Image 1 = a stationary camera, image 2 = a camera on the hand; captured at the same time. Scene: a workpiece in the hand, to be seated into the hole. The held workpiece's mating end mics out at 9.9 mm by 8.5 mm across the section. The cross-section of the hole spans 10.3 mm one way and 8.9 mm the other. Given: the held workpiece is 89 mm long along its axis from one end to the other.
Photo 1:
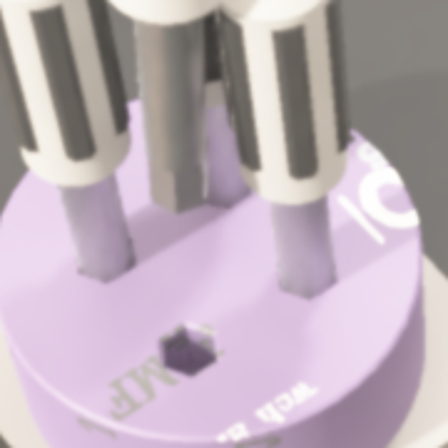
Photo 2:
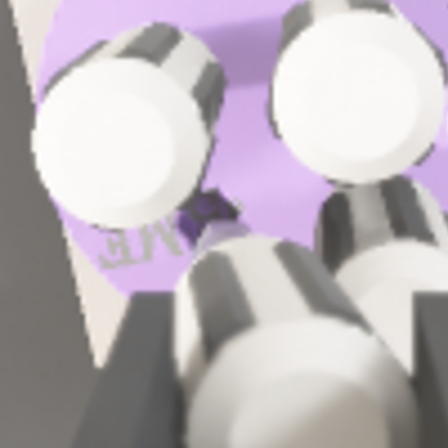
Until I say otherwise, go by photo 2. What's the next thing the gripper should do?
Swing the workpiece's tail end 6.5° to the left and 4.2° toward the bottom of the picture, pivoting on its leading end. Roll it 11.0° anticlockwise, as seen from its tail end. Move the workpiece 0.0045 m to the left and 0.0034 m toward the bottom of the picture. Then push it straight in.
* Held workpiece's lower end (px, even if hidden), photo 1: [179, 194]
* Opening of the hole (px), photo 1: [188, 349]
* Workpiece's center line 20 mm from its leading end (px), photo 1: [173, 100]
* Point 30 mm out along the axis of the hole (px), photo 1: [167, 243]
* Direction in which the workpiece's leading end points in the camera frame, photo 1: [-0.10, 0.53, 0.84]
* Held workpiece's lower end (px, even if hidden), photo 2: [227, 253]
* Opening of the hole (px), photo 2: [208, 221]
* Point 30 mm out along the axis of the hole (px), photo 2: [195, 268]
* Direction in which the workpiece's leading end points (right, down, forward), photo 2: [-0.11, -0.14, 0.98]
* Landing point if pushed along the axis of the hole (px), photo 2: [237, 199]
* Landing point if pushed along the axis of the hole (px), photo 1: [204, 324]
